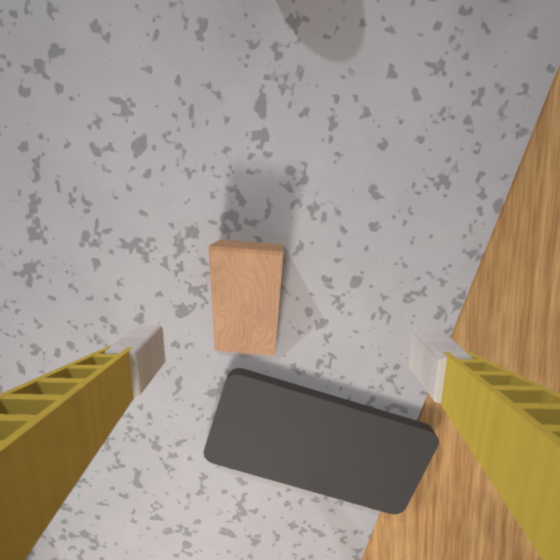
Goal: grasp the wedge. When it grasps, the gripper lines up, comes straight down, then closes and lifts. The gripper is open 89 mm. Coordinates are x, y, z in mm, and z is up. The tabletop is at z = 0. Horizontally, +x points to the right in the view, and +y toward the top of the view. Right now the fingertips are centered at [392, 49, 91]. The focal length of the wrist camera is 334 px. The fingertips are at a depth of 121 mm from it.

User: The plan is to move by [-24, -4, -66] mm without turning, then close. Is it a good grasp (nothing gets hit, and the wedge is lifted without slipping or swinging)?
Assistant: No.
